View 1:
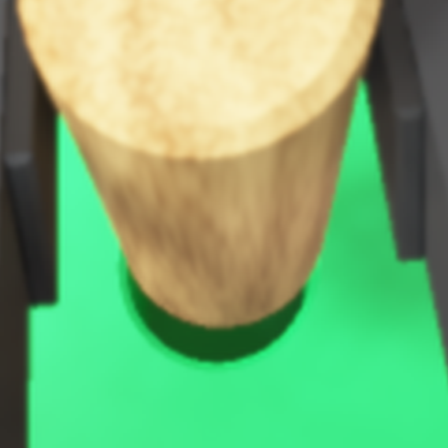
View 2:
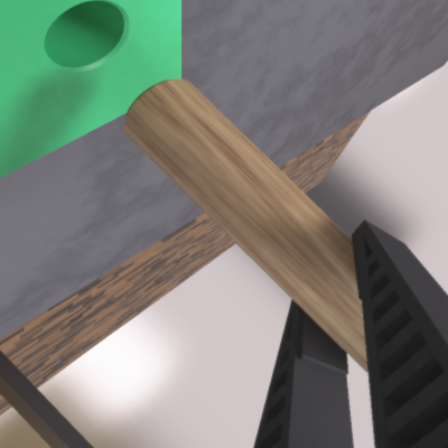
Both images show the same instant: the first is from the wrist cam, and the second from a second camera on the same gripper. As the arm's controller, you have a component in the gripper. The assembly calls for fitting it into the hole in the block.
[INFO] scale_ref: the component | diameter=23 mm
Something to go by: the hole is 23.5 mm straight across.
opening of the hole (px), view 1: (219, 262)
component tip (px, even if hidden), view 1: (223, 219)
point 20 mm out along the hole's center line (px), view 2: (137, 84)
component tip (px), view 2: (156, 106)
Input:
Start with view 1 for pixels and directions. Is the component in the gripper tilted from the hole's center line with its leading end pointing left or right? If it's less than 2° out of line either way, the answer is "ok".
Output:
ok
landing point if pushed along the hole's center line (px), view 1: (227, 255)
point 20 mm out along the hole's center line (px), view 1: (216, 238)
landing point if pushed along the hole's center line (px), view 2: (89, 40)
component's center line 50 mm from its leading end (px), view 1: (215, 123)
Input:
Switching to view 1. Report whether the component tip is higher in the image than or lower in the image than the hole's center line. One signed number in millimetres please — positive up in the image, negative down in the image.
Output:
+1
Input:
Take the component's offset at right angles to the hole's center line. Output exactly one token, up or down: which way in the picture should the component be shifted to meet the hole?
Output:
down
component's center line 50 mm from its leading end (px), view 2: (280, 227)
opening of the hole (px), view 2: (89, 37)
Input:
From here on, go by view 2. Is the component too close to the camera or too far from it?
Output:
Too far
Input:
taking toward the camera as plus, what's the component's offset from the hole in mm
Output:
-1 mm
